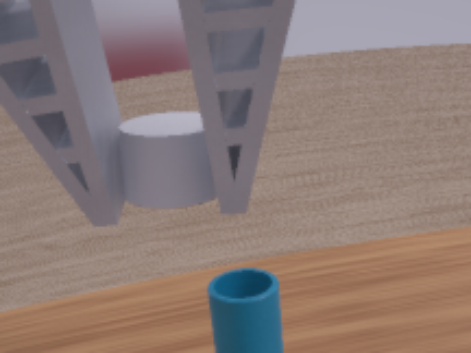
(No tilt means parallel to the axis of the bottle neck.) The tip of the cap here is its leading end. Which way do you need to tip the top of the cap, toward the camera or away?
toward

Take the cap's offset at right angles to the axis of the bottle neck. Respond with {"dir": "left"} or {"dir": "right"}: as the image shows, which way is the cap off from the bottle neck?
{"dir": "left"}

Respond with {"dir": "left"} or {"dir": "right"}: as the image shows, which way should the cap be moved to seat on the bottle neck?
{"dir": "right"}

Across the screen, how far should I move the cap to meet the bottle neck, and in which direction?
9 mm to the right

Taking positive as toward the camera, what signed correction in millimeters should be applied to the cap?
+11 mm

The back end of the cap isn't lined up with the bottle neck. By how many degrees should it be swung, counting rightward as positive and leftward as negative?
-4°
